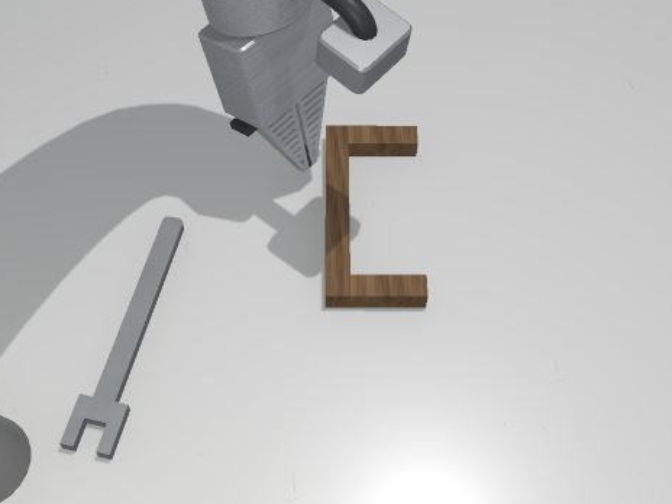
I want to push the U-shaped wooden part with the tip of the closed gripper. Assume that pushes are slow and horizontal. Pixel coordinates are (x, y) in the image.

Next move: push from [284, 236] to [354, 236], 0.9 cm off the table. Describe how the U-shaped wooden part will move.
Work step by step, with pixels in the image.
In the image, it goes mostly right.
The center of mass is at [357, 212].
The push's line passes below the center of mass.
Pushing right, below the center of mass, turns it counterclockwise.
Answer: It slides, and turns counterclockwise by about 15° (seen from above).
